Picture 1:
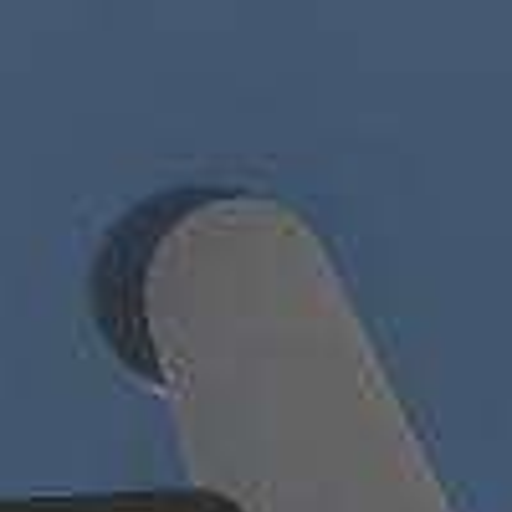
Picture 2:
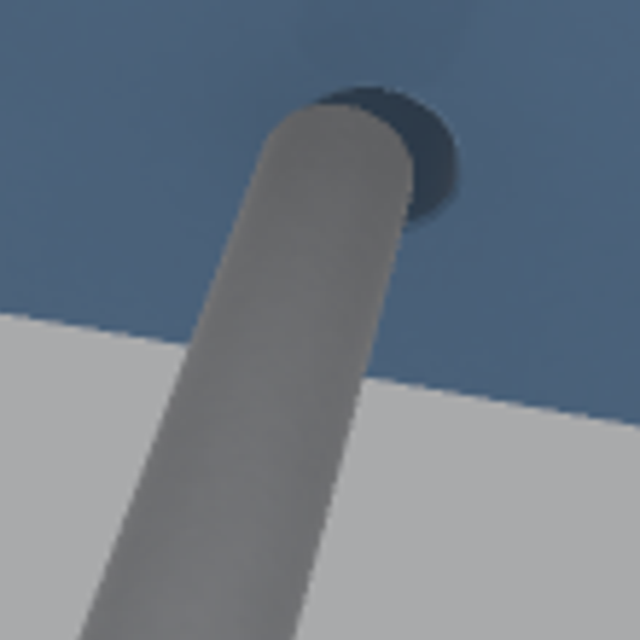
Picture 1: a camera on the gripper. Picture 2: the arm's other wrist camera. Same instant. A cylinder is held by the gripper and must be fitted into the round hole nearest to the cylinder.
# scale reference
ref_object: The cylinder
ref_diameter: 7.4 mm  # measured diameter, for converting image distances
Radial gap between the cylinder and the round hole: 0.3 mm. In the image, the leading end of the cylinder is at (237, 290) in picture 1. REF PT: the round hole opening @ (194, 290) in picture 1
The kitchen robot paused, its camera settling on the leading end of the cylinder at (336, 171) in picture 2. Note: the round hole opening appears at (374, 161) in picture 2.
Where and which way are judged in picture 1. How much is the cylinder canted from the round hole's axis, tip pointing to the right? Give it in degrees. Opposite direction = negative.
-1
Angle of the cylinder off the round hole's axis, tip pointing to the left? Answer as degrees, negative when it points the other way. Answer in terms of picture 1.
1
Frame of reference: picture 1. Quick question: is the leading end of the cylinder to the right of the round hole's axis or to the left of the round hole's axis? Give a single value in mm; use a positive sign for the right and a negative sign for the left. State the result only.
2
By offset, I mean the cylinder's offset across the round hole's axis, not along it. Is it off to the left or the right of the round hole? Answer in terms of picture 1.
right
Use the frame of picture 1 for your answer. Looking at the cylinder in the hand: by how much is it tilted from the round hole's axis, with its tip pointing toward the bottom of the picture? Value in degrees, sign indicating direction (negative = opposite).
-3
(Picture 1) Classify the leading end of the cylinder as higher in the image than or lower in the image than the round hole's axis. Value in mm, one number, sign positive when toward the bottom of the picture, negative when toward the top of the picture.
0
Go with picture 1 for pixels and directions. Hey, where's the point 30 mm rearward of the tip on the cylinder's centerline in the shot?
(313, 490)
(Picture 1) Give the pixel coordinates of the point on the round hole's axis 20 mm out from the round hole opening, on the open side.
(225, 382)
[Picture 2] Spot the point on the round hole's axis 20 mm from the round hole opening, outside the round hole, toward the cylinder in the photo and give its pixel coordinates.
(304, 439)
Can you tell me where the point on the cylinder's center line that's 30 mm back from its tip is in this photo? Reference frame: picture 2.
(201, 597)
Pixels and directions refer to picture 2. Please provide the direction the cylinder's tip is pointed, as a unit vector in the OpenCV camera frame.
[0.27, -0.60, 0.75]
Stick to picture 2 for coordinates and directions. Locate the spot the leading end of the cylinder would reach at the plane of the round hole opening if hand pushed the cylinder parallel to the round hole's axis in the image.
(341, 156)
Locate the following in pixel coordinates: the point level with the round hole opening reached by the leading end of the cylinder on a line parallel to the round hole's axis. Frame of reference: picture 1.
(235, 284)
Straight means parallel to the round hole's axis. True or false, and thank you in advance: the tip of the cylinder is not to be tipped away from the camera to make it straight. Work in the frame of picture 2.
True
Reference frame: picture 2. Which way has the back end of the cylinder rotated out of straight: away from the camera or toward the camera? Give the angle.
Toward the camera, 3°
